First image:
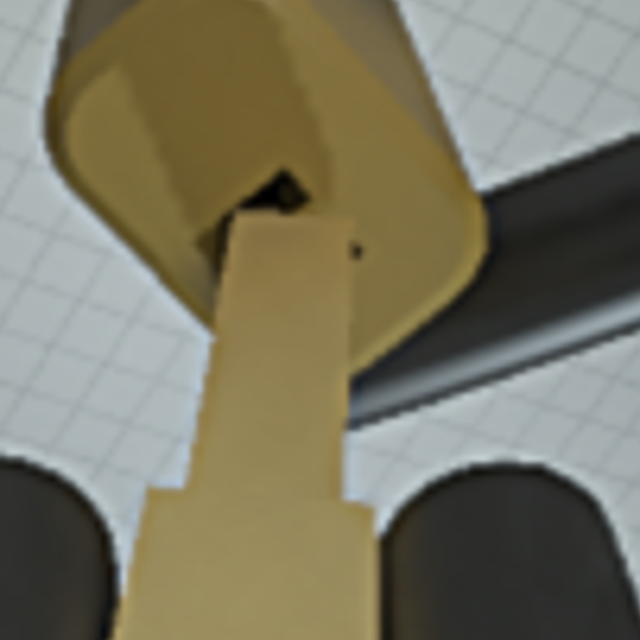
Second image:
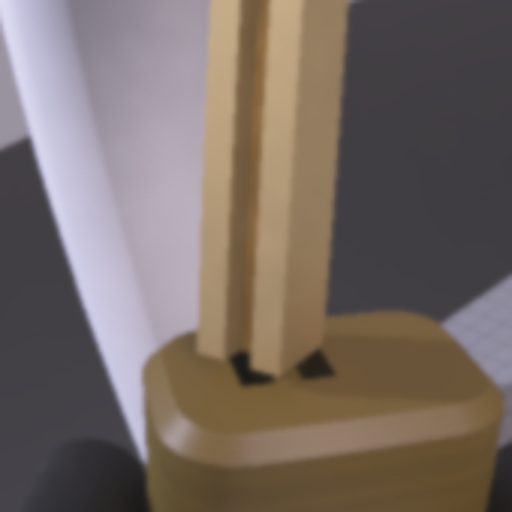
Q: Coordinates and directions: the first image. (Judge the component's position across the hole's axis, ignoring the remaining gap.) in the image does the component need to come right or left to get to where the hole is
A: left
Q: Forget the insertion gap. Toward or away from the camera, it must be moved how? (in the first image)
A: Toward the camera
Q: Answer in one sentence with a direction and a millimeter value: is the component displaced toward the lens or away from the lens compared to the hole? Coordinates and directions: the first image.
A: It is displaced 1 mm away from the lens.
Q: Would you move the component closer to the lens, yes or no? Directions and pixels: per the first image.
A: Yes
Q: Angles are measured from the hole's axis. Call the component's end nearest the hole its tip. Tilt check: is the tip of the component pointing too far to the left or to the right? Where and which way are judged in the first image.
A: right
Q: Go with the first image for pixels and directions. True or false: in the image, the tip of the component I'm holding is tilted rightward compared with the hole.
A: True
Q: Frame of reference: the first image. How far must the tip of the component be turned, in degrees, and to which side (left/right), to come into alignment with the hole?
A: 6 degrees, left
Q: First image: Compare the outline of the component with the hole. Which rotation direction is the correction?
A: Counterclockwise
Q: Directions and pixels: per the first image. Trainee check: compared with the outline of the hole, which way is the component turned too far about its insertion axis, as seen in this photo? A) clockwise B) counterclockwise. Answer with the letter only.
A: A
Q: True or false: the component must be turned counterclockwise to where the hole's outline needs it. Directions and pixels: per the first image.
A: True
